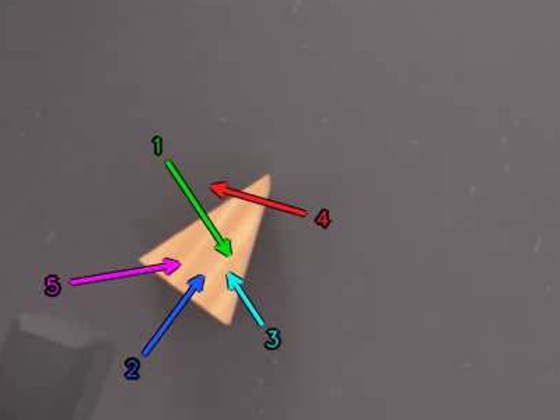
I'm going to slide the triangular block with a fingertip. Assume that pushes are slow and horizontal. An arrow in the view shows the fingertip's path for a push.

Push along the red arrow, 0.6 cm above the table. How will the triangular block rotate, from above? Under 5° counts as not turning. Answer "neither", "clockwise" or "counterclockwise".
counterclockwise
